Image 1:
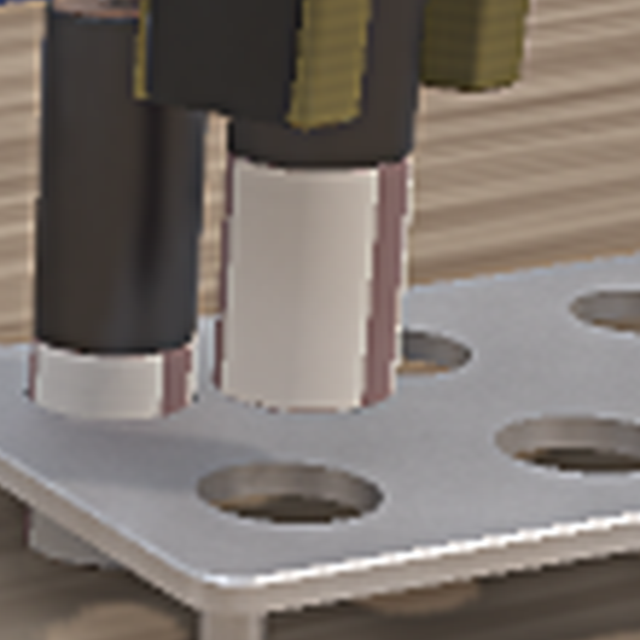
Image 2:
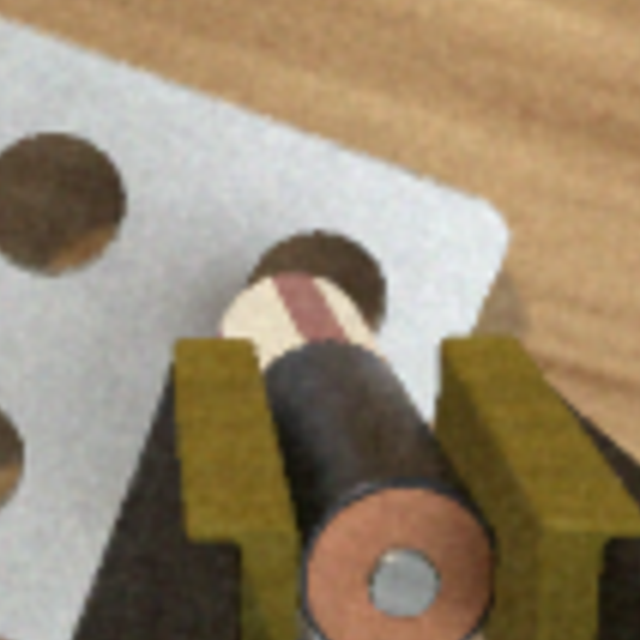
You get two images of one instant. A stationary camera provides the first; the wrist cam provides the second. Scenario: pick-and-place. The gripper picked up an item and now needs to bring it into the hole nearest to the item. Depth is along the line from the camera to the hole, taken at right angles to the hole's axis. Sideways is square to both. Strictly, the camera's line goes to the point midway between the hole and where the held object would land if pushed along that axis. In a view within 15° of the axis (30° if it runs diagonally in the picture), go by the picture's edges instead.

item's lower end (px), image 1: [303, 387]
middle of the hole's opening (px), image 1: [288, 492]
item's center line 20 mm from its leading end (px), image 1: [319, 150]
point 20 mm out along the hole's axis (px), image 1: [305, 257]
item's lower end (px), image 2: [290, 344]
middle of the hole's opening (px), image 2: [316, 301]
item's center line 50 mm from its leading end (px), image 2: [400, 577]
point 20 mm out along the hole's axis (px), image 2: [352, 366]
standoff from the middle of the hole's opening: 7.7 mm
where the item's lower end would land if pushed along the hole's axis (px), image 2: [279, 319]
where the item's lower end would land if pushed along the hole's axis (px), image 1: [297, 475]

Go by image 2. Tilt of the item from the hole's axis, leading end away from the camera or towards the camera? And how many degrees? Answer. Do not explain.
0°

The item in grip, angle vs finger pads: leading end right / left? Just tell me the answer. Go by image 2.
left
